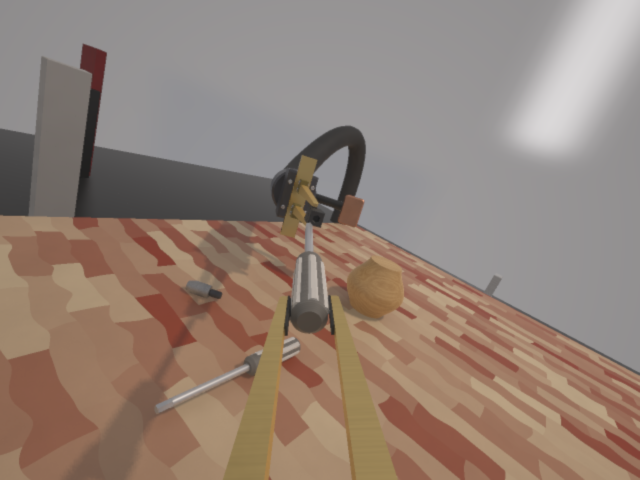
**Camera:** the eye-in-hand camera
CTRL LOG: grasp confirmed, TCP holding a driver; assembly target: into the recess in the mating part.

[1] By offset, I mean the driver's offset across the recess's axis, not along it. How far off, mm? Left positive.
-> 7 mm
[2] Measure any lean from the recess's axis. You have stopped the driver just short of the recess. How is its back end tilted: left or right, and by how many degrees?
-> Left, 8°
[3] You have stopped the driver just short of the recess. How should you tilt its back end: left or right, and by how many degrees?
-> Right, 8°
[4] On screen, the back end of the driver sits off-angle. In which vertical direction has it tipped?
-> Down
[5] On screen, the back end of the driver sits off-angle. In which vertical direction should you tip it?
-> Up
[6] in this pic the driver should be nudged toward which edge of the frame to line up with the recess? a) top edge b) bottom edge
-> a
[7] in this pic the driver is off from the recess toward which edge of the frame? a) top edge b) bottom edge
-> b
